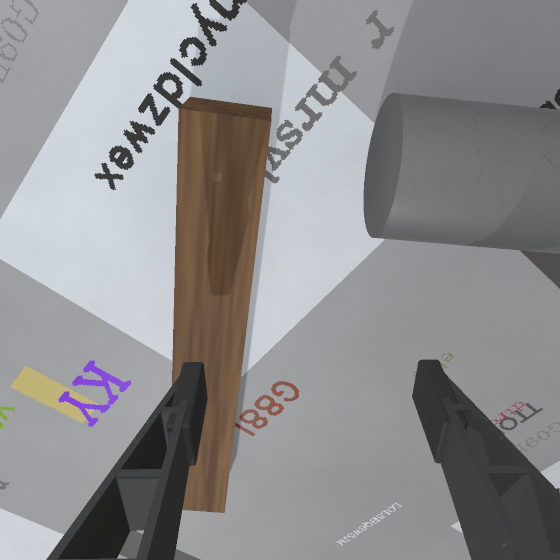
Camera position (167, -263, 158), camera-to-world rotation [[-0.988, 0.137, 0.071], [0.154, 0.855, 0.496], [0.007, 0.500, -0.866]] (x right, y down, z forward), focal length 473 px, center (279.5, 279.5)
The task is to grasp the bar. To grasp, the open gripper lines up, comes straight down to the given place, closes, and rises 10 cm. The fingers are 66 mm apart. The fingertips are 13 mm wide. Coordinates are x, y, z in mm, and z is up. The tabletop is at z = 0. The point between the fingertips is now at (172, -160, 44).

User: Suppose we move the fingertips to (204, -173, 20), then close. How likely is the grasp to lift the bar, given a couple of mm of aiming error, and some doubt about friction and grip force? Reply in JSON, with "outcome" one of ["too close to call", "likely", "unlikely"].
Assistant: {"outcome": "too close to call"}

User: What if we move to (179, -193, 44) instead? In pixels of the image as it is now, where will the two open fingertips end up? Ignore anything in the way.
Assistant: (153, 298) and (386, 295)

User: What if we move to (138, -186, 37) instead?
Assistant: (299, 284) and (520, 282)

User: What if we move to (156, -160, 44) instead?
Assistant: (254, 374) and (464, 372)
